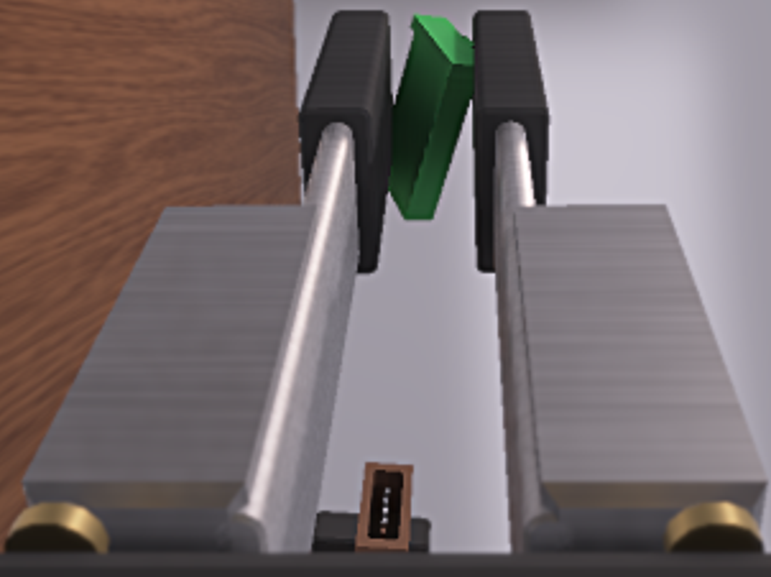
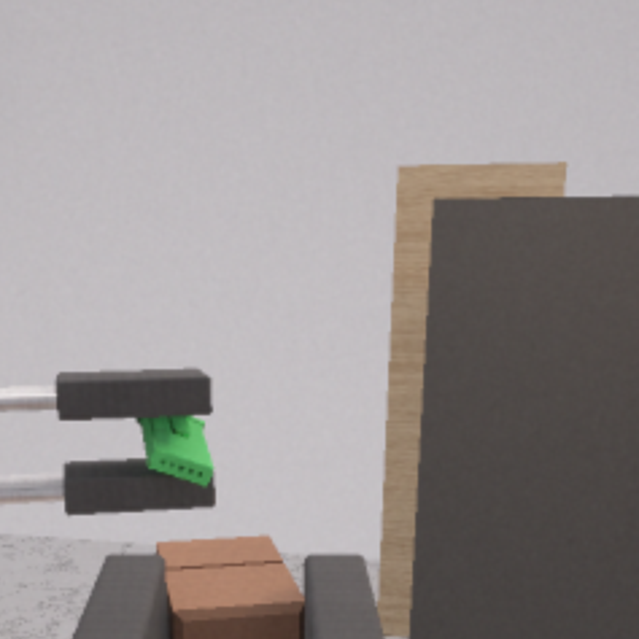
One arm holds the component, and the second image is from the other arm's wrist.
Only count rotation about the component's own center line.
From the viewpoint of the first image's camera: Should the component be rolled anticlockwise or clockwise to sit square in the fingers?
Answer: clockwise
